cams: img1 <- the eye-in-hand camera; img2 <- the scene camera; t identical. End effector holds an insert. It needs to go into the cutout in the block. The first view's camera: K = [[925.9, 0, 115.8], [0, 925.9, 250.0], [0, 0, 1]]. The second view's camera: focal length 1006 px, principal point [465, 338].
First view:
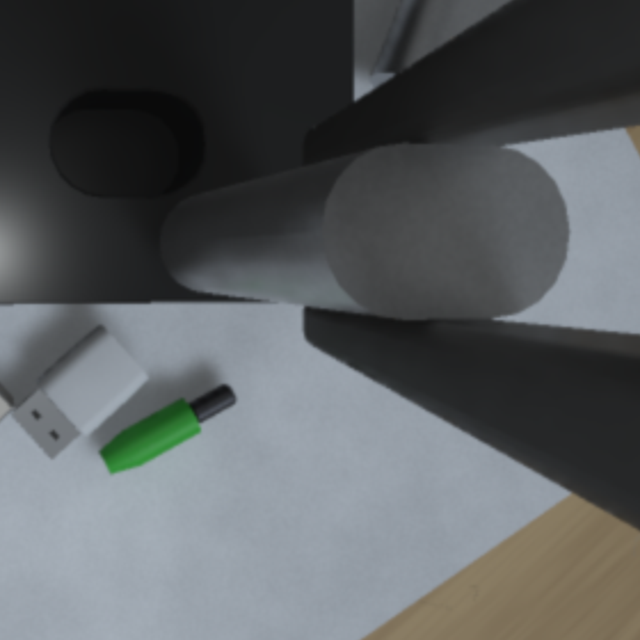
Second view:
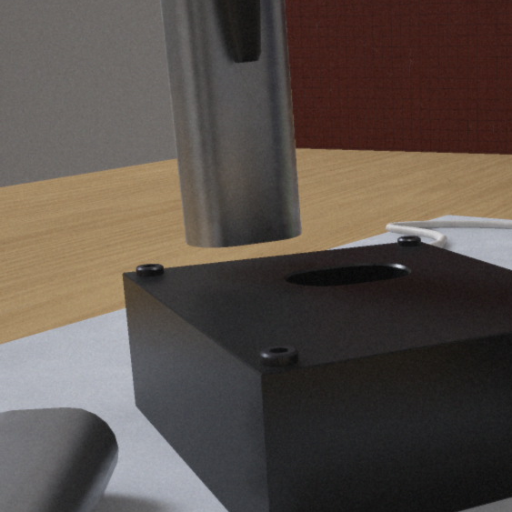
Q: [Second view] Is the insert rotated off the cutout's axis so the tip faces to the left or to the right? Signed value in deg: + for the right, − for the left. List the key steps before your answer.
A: Tip at [244, 237]
30 mm back along its center line: [233, 115]
If it were straight, that would be at [236, 115]
The difference has a component of 2.9 px to the left
At about 4.23 px/mm, that's 2.9 / 4.23 = 0.7 mm
Its tail end leans asin(0.7 / 30) = 1° that way, so its tip points to the right
Answer: +1

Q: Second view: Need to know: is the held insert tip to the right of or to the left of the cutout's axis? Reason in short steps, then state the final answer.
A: Tip at [244, 237], cutout at [348, 273]
Gap along the axis ≈ 7.8 mm
Pushed straight in, it lands at [246, 268]
Its miss has a component of 101.3 px to the left
Scale that way ≈ 4.07 px/mm
Offset = 101.3 / 4.07 = 24.9 mm
Answer: left

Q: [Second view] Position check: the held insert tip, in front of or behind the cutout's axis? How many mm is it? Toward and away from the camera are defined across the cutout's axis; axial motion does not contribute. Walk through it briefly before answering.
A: Tip at [244, 237], cutout at [348, 273]
Gap along the axis ≈ 7.8 mm
Pushed straight in, it lands at [246, 268]
Its miss has a component of 9.6 px away from the viewer
Scale that way ≈ 0.82 px/mm
Offset = 9.6 / 0.82 = 11.7 mm
Answer: behind, 11.7 mm

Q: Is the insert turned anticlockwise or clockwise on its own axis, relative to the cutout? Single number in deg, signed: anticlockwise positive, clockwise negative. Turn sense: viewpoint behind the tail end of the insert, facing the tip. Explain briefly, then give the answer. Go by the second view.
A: Across its tip, its midline runs from [188, 244] to [298, 230]
Matched to the cutout, that would run from [188, 244] to [298, 230]
So it's rolled about 0°
Answer: 0
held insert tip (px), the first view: [233, 243]
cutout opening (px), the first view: [129, 142]
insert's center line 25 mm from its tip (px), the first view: [277, 240]
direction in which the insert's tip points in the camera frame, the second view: [0.02, 0.96, 0.29]
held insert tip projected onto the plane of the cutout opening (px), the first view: [222, 243]
